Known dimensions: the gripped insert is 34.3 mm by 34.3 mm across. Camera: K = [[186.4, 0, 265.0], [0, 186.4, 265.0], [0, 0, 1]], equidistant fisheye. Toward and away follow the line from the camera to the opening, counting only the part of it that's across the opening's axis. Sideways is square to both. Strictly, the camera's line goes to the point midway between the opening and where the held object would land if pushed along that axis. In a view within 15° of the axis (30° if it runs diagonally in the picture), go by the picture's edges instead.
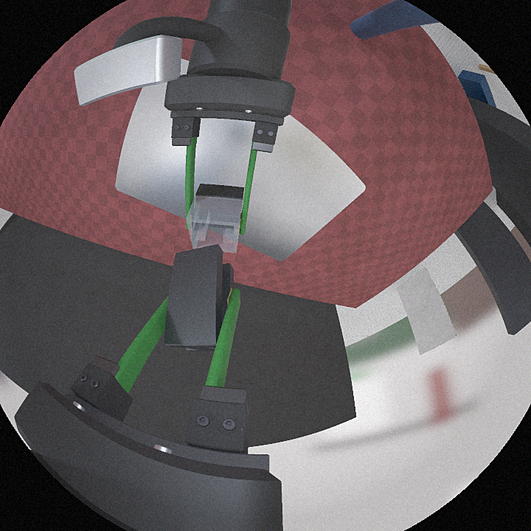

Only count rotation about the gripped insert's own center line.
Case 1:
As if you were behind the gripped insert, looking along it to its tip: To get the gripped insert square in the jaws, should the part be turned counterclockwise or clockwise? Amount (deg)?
10 degrees clockwise
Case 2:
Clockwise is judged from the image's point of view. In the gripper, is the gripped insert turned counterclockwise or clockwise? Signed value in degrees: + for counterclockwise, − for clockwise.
10
